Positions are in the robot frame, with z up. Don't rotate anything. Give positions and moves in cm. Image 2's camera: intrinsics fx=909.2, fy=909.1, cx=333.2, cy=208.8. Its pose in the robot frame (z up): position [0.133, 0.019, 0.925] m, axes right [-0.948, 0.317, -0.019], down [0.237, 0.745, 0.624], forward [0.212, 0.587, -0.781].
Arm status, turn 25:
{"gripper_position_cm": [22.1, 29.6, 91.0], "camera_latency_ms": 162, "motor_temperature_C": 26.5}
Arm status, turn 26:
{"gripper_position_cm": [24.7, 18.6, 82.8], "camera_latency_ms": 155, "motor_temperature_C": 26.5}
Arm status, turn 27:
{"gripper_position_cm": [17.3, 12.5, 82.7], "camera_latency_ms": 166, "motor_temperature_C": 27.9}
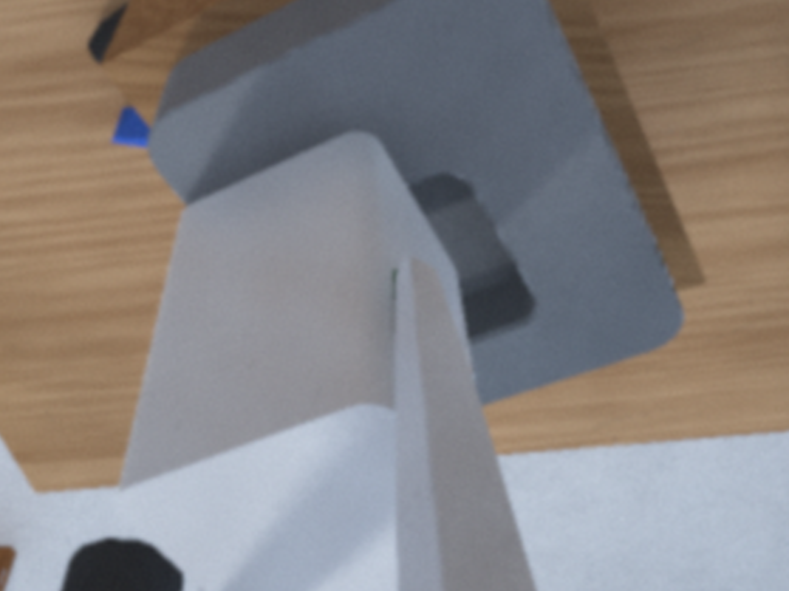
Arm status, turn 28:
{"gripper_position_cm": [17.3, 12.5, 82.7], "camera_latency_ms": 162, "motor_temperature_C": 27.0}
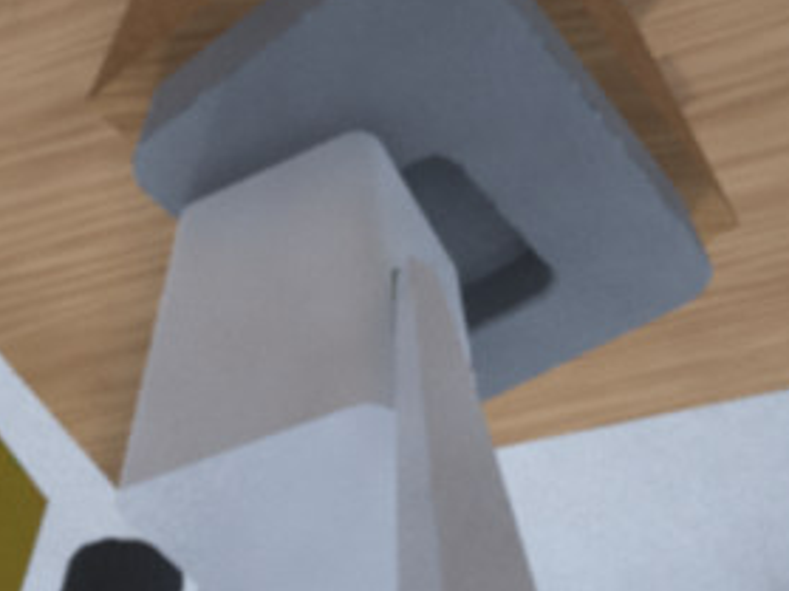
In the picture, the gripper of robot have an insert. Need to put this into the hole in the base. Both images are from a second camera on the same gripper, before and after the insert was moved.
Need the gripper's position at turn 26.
[24.7, 18.6, 82.8]
